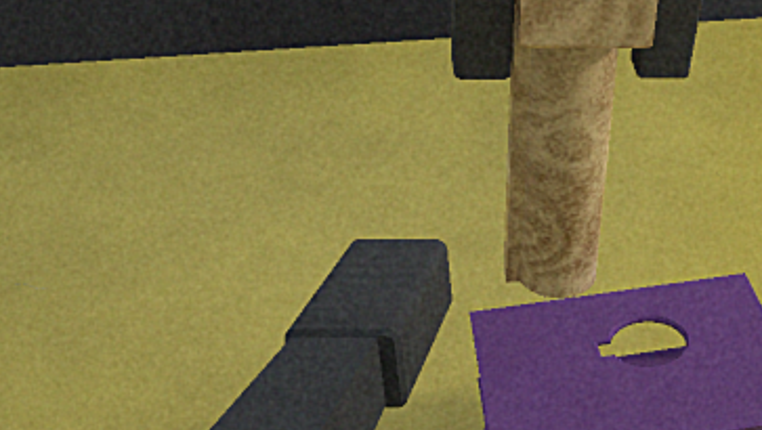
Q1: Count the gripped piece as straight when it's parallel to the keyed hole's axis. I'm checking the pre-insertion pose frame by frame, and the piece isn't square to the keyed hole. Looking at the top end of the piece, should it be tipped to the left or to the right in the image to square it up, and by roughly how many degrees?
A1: To the left, about 6°

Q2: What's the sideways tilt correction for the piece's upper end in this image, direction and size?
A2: Left, 6°

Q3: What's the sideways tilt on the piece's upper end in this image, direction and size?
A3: Right, 6°

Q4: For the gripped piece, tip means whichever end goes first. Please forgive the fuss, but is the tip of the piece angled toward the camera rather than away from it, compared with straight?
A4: No

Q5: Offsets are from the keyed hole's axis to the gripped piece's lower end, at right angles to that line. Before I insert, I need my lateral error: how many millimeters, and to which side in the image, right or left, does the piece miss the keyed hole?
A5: 20 mm, left

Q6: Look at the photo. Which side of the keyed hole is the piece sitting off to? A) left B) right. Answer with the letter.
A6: A

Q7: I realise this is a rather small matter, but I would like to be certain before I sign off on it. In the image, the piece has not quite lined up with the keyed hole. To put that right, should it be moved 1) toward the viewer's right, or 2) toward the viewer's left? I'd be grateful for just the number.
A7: 1

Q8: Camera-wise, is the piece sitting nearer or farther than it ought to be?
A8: nearer
